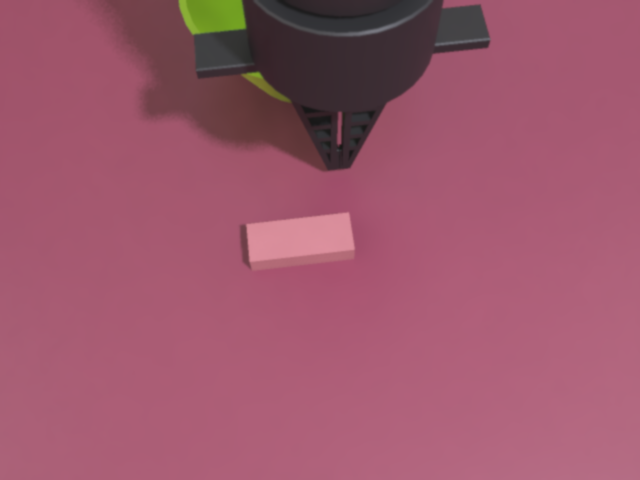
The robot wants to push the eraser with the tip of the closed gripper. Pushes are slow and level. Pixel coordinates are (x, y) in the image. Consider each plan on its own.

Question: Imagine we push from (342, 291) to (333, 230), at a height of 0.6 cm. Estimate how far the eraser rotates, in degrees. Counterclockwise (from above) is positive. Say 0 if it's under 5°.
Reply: 29

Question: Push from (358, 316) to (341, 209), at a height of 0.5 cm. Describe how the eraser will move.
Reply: It slides, and turns counterclockwise by about 45° (seen from above).

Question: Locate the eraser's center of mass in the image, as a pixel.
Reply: (300, 241)
